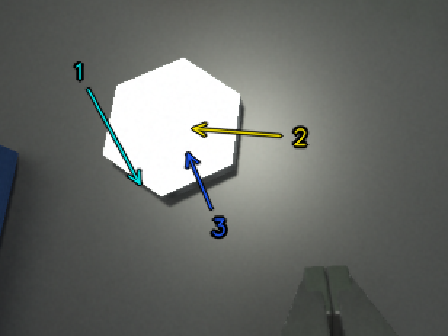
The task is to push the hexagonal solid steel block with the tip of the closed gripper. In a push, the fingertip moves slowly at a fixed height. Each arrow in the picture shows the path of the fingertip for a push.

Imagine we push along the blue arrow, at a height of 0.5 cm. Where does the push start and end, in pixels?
From (211, 208) to (188, 154)

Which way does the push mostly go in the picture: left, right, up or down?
up

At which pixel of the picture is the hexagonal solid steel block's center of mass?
(175, 127)

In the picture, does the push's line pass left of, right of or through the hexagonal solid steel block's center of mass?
Through it

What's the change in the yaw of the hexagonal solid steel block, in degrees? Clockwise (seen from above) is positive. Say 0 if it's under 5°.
0
